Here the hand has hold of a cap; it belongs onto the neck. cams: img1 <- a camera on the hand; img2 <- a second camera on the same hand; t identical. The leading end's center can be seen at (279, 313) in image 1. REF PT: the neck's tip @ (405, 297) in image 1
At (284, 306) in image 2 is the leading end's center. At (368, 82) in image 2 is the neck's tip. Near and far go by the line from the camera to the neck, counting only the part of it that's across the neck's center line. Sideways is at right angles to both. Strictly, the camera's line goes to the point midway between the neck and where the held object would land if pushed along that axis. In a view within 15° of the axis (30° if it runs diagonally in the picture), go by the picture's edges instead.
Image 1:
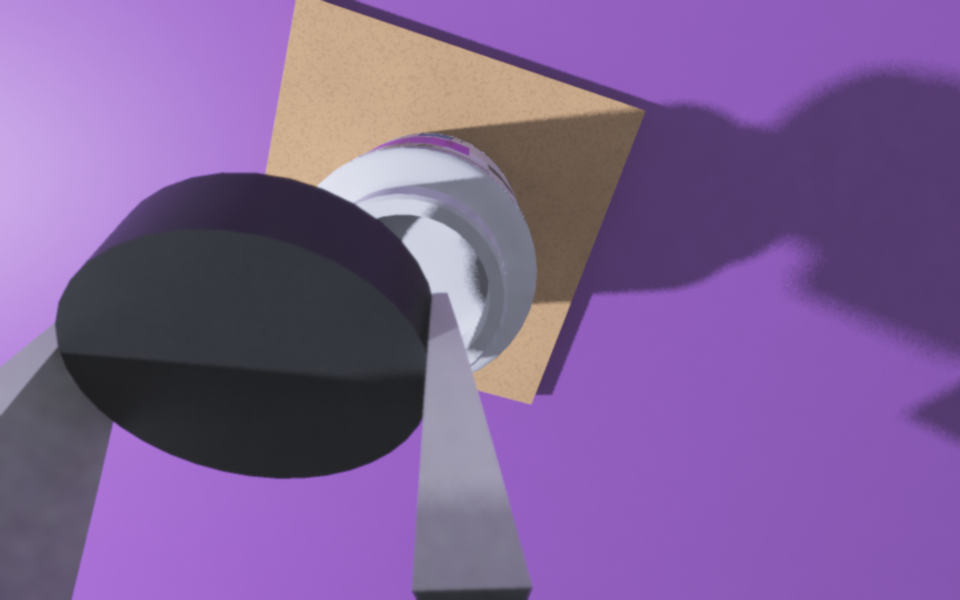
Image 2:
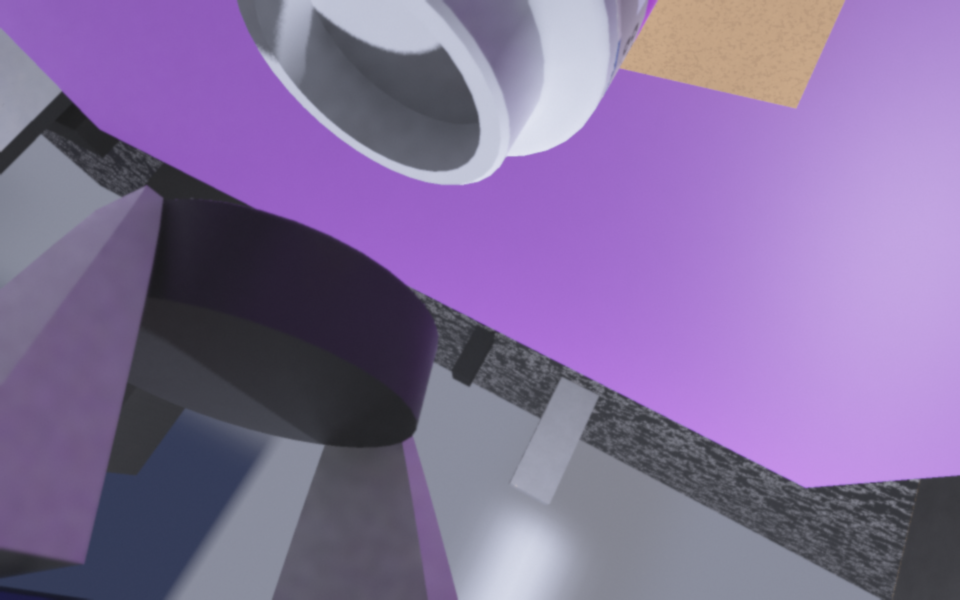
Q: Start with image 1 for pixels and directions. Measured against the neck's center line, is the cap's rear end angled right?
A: yes
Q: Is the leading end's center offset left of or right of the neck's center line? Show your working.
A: Leading end at (279, 313), neck at (405, 297)
Gap along the axis ≈ 33.3 mm
Pushed straight on, it lands at (327, 259)
Its miss has a component of 87.0 px left
Scale that way ≈ 4.43 px/mm
Offset = 87.0 / 4.43 = 19.6 mm
So: left
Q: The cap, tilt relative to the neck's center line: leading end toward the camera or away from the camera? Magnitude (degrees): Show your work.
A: If it were straight, the cap would be seen about 28° from end-on
It's seen about 44° from end-on
Its rear end leans 44 - 28 = 16° away from the camera, so its leading end points toward the camera
So: 16° toward
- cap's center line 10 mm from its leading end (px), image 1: (263, 355)
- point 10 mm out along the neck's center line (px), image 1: (400, 313)
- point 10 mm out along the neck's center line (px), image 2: (332, 129)
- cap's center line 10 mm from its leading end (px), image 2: (261, 359)
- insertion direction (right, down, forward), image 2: [0.47, -0.82, 0.32]
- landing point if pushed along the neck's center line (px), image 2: (388, 159)
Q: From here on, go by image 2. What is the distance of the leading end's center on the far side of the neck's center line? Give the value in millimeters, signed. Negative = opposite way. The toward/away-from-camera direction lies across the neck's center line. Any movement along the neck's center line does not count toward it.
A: 17.0
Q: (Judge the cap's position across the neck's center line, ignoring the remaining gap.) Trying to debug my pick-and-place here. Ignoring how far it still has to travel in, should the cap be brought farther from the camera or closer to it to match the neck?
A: Closer
